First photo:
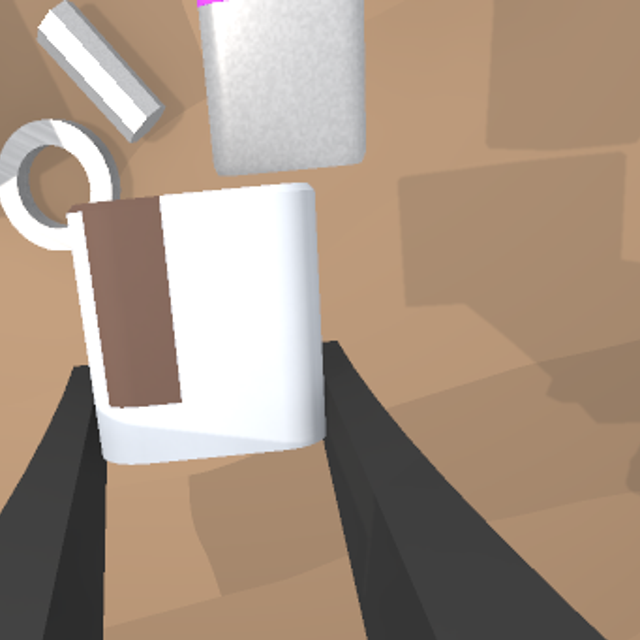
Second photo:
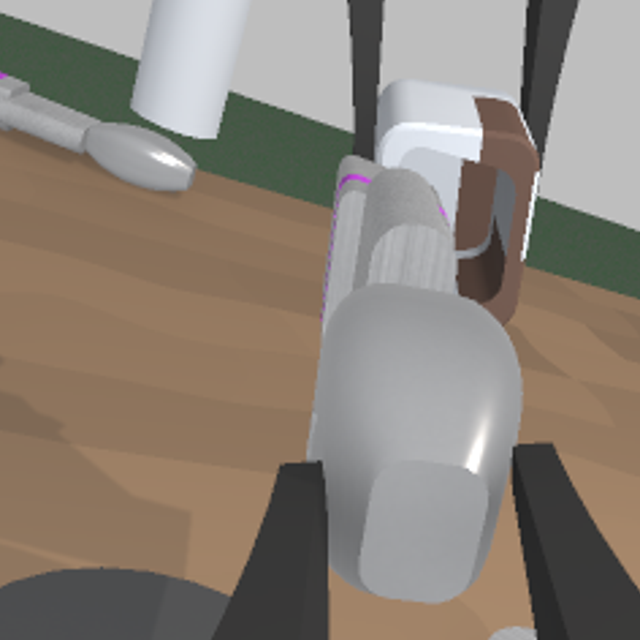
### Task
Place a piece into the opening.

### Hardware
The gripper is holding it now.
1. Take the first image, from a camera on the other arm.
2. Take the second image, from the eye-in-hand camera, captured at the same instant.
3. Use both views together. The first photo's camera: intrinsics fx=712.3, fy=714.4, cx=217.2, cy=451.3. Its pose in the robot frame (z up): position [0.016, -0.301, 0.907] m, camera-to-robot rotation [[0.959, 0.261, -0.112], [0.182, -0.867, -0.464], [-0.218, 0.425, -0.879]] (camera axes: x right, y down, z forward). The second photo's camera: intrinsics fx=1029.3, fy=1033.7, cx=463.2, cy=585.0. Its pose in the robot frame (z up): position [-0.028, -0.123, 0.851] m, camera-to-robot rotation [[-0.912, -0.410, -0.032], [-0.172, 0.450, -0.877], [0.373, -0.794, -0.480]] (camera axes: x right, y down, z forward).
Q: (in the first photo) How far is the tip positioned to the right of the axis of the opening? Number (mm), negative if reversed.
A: +13
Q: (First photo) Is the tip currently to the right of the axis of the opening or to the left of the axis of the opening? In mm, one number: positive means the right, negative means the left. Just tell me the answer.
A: +13
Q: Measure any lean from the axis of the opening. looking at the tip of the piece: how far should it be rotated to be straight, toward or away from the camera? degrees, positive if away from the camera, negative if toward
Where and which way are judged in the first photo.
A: -7.1°
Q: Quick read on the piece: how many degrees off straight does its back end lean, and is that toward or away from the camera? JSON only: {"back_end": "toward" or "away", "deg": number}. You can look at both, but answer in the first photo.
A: {"back_end": "toward", "deg": 7.1}
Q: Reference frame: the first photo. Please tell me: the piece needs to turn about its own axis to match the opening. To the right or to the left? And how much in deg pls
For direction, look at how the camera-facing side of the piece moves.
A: Right, 4.8 degrees
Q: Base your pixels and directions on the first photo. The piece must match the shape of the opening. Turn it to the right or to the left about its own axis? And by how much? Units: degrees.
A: Right, 4.8 degrees
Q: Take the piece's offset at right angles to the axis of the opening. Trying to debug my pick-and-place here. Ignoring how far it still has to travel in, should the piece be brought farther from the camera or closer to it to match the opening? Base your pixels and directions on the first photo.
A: Closer
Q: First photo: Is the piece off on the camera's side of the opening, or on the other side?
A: the other side
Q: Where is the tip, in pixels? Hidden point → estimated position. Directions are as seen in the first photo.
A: (285,163)
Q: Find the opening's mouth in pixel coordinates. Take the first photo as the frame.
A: (190,196)
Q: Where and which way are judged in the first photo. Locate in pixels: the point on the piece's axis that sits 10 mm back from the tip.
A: (280,77)
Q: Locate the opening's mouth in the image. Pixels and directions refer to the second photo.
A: (451,235)
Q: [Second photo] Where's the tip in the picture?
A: (380,238)
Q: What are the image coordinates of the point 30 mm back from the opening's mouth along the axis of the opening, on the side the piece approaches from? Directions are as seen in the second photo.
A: (462,304)
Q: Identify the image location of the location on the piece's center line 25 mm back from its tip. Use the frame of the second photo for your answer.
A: (386,277)
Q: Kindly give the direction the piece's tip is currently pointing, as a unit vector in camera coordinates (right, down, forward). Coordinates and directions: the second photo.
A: [-0.10, -0.53, 0.84]
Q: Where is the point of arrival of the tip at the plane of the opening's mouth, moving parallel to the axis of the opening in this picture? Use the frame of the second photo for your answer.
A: (380,232)
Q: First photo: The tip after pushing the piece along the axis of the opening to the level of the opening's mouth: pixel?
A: (286,187)
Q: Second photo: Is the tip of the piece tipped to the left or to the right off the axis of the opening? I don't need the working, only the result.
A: Left
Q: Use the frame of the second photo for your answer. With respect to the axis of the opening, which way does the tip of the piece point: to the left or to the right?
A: Left
